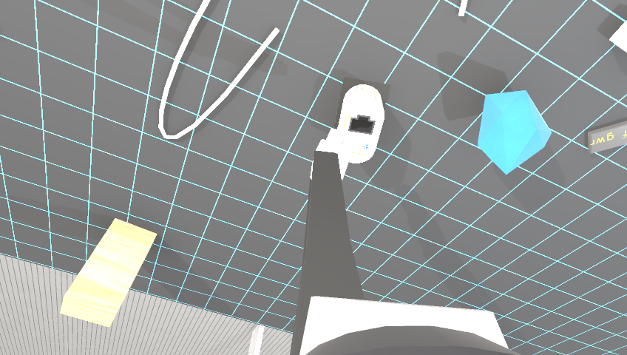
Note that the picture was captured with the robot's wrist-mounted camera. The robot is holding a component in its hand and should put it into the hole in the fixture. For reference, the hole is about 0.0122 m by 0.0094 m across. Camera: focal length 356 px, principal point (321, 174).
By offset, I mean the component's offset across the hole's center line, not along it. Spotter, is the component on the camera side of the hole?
Yes
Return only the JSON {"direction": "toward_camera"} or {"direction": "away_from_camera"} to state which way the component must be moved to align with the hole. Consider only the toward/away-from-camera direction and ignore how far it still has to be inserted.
{"direction": "away_from_camera"}
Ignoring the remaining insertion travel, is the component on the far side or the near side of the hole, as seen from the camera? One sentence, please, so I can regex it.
It is on the near side.
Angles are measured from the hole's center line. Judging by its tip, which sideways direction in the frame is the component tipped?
Right
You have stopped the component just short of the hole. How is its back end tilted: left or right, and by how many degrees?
Left, 12°
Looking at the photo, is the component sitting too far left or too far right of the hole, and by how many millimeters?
Too far left, 11.3 mm
